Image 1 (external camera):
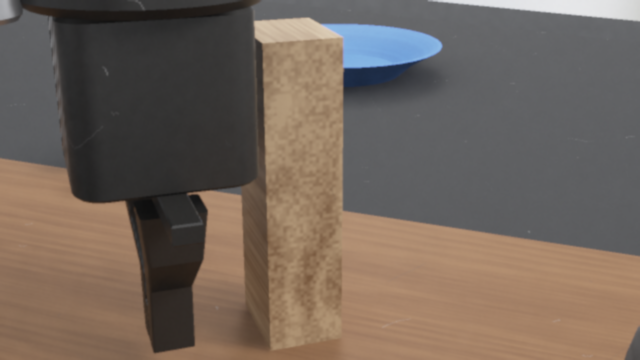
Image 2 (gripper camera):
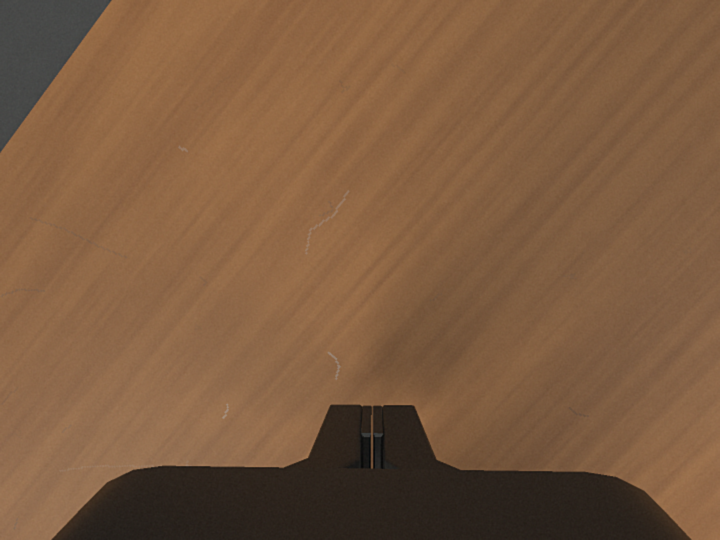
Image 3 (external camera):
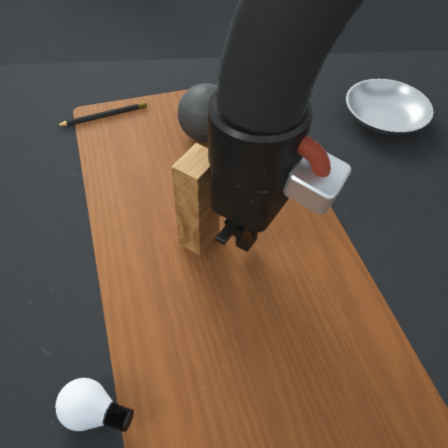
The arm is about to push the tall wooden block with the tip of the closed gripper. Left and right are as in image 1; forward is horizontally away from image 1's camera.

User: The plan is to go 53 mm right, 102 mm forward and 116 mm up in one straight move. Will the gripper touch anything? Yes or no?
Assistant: Yes
